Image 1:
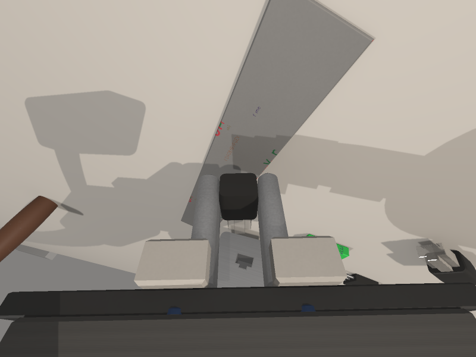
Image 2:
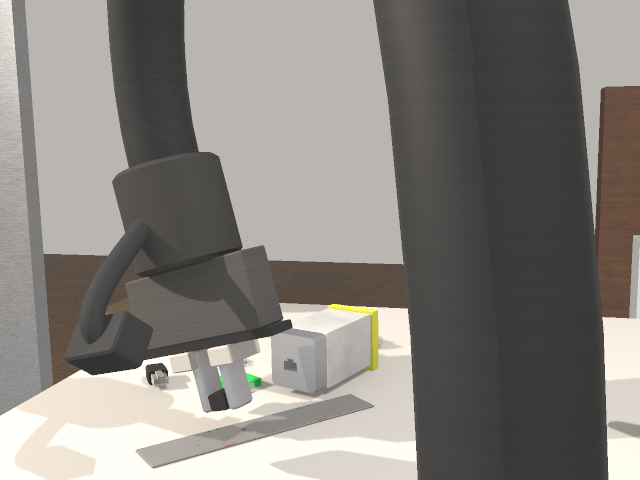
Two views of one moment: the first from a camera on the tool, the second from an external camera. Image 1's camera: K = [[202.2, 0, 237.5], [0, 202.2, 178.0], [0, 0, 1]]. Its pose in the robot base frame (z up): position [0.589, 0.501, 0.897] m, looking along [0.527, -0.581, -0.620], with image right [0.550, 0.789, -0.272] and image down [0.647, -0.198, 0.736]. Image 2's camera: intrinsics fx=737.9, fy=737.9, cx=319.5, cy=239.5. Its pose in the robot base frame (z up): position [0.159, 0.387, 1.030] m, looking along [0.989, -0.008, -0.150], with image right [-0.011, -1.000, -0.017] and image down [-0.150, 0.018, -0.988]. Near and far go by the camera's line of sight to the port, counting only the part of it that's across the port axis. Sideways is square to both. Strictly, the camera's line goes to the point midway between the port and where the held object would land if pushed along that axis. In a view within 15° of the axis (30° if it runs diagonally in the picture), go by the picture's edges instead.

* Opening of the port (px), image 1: (244, 260)
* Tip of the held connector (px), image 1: (239, 224)
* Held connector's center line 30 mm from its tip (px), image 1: (238, 189)
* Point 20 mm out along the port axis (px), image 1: (244, 249)
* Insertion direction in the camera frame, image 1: [0.02, 0.65, 0.76]
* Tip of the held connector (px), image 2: (248, 387)
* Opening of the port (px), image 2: (290, 366)
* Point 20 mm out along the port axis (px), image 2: (274, 373)
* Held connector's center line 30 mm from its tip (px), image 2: (221, 400)
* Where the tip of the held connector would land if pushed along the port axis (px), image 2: (293, 366)
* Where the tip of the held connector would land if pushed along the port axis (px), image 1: (240, 259)

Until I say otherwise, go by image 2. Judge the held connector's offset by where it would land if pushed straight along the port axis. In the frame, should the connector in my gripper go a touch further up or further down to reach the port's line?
up

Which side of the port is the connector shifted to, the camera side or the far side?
The camera side, 2.9 mm.

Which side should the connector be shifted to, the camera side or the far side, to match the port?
The far side, 2.9 mm.

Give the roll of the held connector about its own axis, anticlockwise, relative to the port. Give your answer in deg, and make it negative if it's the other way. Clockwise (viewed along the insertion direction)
17

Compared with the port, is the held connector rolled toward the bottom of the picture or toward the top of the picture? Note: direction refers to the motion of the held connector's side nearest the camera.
Up
